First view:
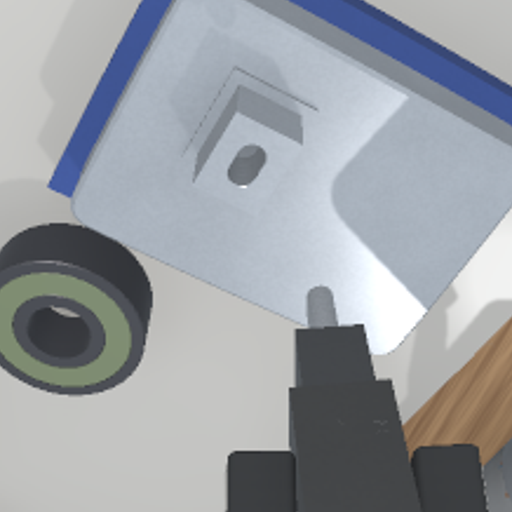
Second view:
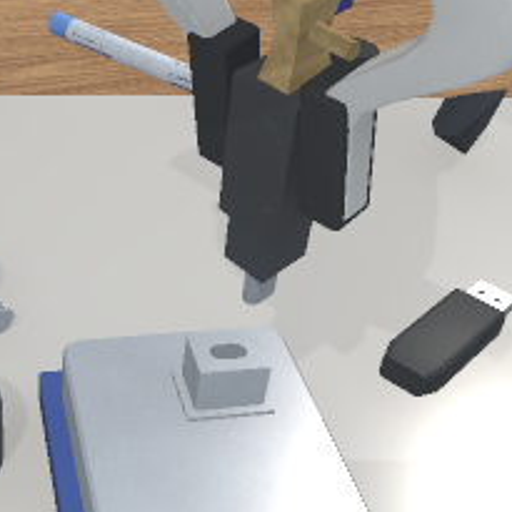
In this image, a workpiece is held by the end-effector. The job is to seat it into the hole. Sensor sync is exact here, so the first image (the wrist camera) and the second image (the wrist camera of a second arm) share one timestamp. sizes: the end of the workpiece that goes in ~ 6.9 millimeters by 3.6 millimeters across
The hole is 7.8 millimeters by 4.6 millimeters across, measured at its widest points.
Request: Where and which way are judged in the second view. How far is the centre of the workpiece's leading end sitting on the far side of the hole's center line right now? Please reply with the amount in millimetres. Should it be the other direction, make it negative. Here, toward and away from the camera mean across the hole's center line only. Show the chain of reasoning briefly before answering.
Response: The second view: leading end at (258, 294), hole at (228, 351)
The first view: leading end at (319, 302), hole at (246, 165)
Let g be the gap along the axis, d the offset away from the second view's camera, and s the offset to the right in the second view
s ≈ 3.7 mm
In the second view it looks 10.9 mm out along the axis: 0.77 g + 0.64 d - 0.01 s = 10.9
In the first view it looks 18.2 mm out along the axis: 0.49 g - 0.65 d - 0.58 s = 18.2
Solving: g = 24.7 mm, d = -12.7 mm
Answer: -12.7

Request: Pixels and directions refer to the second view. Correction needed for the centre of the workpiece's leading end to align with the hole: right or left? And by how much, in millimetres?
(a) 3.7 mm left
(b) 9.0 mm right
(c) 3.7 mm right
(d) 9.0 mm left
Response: a

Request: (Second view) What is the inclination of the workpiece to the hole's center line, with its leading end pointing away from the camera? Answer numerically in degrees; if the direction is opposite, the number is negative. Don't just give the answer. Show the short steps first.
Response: If it were straight, the workpiece would be seen about 54° from end-on
It's seen about 44° from end-on
Its back end leans 54 - 44 = 10° towards the camera, so its leading end points away from the camera
Answer: 10

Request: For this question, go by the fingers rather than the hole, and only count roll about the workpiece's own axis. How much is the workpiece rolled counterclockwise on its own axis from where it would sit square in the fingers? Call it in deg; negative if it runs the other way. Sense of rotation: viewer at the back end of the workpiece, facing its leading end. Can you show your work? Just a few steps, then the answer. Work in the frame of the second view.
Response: Across its leading end, its midline runs from (251, 288) to (265, 299)
Square in the fingers, that would run from (250, 288) to (265, 299)
So it's rolled about 0°
Answer: 0

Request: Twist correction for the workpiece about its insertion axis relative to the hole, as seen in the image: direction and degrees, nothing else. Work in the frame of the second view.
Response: clockwise 31°

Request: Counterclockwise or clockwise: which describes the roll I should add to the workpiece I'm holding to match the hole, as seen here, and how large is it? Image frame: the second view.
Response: Clockwise, 31°.
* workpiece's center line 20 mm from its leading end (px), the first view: (339, 417)
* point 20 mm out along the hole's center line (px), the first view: (242, 236)
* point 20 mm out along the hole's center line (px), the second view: (241, 272)
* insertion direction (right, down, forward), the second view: [-0.07, 0.78, 0.62]
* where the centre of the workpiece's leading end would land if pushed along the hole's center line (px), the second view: (239, 395)
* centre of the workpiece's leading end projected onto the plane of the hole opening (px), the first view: (313, 207)

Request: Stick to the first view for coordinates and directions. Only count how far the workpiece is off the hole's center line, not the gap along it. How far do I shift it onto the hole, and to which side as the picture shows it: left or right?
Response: 10.6 mm to the left

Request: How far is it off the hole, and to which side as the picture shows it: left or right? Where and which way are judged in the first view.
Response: 10.6 mm to the right

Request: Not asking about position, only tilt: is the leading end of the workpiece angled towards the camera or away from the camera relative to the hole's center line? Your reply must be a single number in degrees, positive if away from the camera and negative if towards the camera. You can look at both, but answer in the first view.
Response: -8

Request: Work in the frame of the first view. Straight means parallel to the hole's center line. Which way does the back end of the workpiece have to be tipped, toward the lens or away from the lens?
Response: Toward the lens
